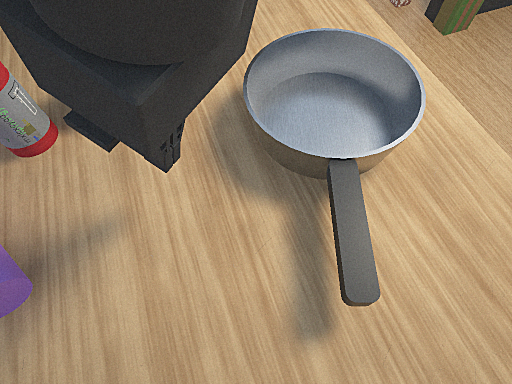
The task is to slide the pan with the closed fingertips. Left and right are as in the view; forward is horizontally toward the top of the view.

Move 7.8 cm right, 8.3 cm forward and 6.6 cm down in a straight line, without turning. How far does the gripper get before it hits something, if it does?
About 7.9 cm
